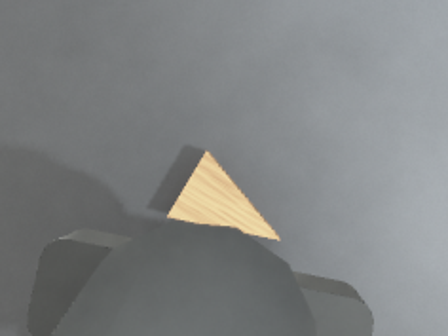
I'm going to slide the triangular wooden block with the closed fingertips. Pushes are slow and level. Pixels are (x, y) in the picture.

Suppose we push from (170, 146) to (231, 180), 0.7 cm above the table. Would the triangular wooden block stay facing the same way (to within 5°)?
No.

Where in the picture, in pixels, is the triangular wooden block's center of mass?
(218, 201)
